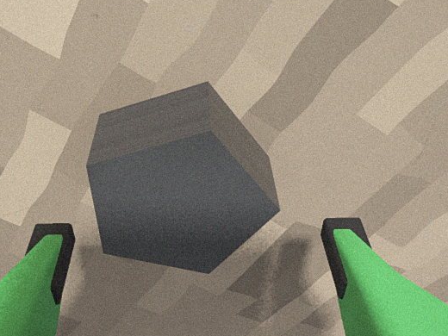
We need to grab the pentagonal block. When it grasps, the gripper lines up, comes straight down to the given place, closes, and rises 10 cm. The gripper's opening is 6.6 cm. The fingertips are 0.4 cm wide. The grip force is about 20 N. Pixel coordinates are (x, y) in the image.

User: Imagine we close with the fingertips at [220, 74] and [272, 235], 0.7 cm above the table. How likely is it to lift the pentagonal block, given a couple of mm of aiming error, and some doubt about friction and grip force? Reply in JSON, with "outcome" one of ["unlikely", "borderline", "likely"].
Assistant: {"outcome": "borderline"}
